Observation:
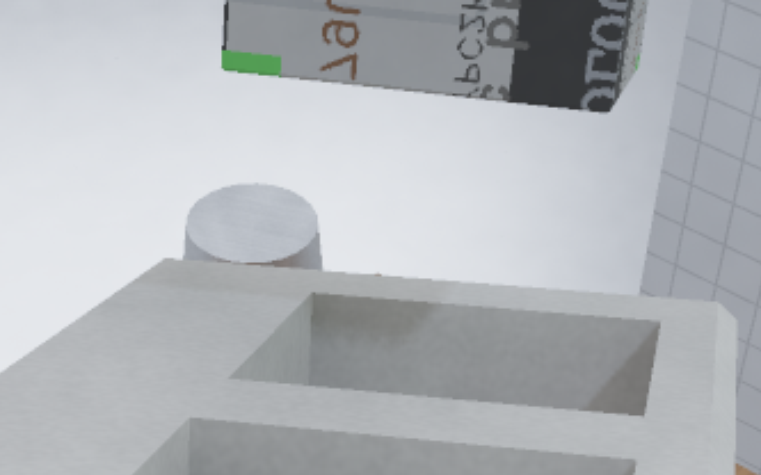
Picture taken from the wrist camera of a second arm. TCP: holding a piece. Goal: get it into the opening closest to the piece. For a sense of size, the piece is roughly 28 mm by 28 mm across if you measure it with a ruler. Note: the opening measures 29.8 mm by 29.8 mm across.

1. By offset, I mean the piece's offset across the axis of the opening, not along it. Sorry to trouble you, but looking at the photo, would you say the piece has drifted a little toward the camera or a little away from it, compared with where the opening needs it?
away
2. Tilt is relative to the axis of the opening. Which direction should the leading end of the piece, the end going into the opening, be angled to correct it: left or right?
right
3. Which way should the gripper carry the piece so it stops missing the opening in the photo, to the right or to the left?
It should carry it to the right.
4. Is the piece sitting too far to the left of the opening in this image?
Yes
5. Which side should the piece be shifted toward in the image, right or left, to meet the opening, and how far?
Right, 3 mm
